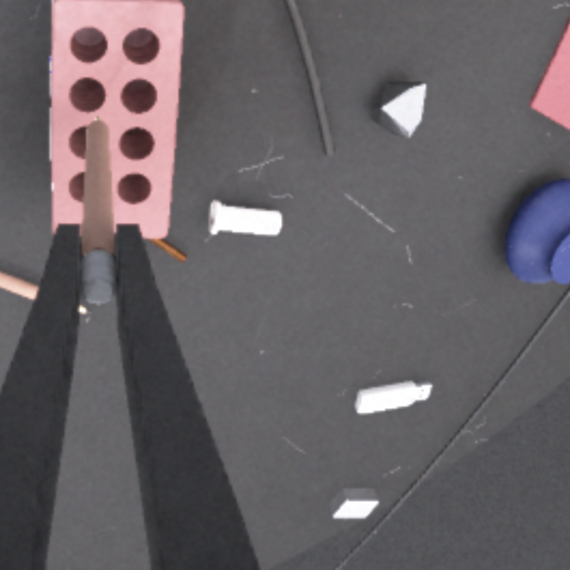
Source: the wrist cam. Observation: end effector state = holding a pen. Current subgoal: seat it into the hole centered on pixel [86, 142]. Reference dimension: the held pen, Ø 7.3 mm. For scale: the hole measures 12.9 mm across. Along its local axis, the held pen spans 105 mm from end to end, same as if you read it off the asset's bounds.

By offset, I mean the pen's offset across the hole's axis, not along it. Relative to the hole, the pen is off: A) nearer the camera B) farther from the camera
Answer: A
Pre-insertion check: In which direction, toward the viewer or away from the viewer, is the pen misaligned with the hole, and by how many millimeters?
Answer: Toward the viewer, 12 mm
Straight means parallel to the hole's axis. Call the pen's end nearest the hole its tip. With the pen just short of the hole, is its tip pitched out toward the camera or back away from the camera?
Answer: Back away from the camera
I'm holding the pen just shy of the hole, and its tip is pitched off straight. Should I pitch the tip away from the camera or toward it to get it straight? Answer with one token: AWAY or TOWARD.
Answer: TOWARD
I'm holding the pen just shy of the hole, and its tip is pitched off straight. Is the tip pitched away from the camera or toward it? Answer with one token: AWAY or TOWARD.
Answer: AWAY
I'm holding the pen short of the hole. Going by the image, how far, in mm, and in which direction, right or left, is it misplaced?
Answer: 4 mm, right
